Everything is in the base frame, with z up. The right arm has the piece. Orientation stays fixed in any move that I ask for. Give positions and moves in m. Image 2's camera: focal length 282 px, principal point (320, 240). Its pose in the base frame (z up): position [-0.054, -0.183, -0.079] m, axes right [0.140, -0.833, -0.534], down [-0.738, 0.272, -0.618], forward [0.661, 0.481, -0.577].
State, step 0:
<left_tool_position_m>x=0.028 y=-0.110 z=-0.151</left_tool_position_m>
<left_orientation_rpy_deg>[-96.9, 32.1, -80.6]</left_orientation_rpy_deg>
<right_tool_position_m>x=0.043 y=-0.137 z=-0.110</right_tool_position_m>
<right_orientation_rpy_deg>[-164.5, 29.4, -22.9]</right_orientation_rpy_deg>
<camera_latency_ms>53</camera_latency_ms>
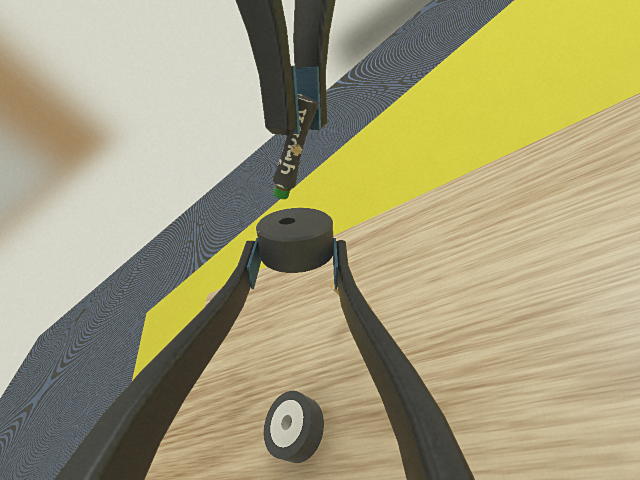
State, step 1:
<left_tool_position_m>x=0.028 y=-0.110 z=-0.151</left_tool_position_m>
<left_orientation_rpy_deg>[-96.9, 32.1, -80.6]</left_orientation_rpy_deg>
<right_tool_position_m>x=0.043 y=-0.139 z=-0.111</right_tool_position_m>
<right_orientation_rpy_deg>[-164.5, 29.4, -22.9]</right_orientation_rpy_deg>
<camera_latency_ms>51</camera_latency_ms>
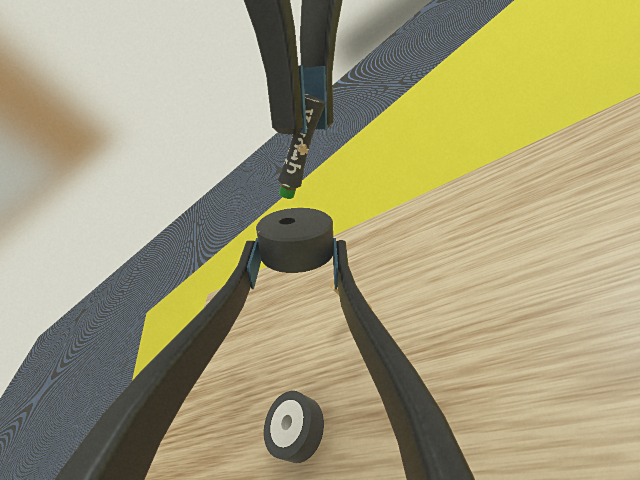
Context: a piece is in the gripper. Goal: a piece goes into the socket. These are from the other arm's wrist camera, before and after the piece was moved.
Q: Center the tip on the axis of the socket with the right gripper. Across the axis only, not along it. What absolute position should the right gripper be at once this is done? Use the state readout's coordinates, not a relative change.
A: x=0.045 y=-0.137 z=-0.111
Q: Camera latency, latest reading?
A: 51 ms
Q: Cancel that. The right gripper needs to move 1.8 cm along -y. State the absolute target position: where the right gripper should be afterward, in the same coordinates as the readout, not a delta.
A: x=0.043 y=-0.157 z=-0.111
